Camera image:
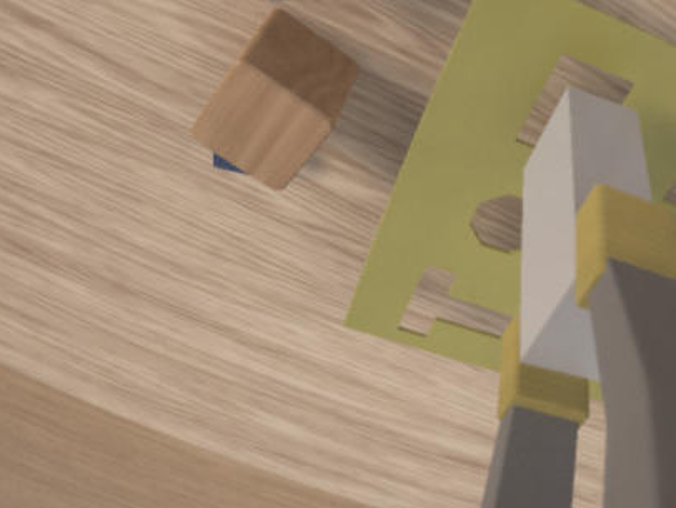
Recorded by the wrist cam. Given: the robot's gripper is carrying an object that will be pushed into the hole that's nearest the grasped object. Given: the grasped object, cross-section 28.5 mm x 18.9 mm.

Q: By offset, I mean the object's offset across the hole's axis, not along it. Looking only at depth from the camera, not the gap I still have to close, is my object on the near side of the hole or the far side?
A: It's on the near side.

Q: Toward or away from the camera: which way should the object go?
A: Away from the camera

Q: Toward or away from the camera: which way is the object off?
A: Toward the camera

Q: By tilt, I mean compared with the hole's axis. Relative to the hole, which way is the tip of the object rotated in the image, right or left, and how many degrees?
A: Left, 2 degrees

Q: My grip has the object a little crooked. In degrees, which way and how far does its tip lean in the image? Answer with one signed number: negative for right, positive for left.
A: 2°

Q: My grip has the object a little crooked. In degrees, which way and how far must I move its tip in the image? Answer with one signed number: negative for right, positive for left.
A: -2°

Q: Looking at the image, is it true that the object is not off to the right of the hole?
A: No

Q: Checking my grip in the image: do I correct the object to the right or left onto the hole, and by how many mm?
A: Left, 1.2 mm
